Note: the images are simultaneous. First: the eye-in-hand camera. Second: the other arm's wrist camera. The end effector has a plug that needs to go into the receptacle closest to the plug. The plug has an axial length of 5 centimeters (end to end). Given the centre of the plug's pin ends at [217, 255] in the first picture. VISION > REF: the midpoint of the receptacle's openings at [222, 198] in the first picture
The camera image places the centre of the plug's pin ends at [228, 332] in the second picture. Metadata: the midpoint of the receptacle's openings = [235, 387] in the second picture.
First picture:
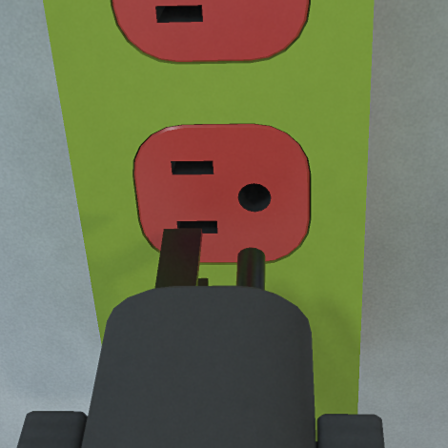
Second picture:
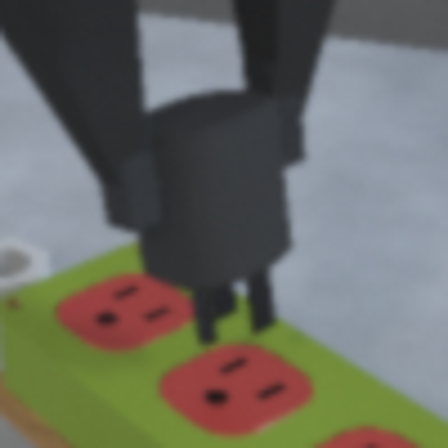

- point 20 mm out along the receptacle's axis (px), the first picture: [212, 261]
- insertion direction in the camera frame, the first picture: [0.05, -0.48, 0.88]
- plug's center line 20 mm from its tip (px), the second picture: [215, 248]
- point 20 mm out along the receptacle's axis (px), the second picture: [239, 314]
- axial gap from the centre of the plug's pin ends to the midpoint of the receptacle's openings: 13.5 mm
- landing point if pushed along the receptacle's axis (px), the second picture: [225, 380]
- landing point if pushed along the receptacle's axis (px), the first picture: [223, 213]
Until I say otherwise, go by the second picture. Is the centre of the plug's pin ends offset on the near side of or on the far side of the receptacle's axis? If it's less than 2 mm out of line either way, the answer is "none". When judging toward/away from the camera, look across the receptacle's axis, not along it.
far side
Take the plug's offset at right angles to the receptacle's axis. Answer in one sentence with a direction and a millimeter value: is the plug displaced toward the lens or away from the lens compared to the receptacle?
It is displaced 2.4 mm away from the lens.
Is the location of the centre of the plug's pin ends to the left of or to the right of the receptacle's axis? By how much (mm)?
2.3 mm left
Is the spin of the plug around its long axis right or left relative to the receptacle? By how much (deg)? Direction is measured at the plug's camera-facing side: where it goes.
0°
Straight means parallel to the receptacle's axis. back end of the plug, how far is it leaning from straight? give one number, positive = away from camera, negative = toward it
+9°
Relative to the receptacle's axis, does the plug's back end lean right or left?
left
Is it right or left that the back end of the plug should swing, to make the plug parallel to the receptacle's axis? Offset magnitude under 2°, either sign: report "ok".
right
